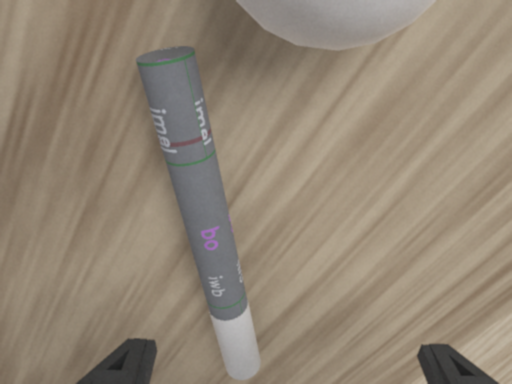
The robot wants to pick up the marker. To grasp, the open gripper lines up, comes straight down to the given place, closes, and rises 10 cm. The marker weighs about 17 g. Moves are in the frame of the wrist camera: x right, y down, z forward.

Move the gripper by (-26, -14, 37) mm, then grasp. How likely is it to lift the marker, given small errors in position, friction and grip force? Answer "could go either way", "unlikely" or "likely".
unlikely
